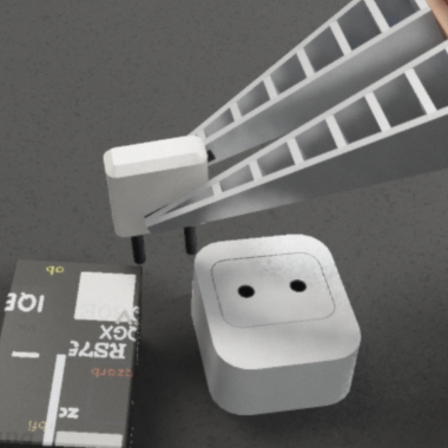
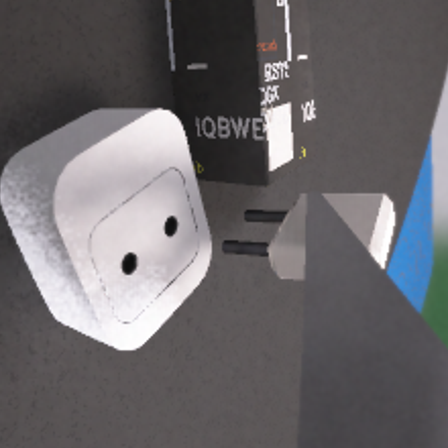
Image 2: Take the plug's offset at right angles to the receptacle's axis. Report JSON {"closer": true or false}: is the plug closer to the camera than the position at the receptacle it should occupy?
{"closer": false}

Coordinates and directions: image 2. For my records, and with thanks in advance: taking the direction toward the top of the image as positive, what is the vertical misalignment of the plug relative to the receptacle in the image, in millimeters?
+9.2 mm

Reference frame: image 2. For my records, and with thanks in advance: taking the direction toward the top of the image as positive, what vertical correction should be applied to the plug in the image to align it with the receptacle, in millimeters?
-9.2 mm

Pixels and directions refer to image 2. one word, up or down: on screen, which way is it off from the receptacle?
up

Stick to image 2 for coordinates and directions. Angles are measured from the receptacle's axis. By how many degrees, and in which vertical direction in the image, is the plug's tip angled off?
4.9° down

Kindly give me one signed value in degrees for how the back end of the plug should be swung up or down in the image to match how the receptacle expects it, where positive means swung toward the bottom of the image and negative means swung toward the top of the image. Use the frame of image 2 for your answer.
+4.9°

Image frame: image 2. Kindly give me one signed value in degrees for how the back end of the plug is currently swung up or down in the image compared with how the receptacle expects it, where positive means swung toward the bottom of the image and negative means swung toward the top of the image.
-4.9°

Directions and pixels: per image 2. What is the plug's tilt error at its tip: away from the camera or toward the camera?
The tip is off by 4.1° toward the camera.
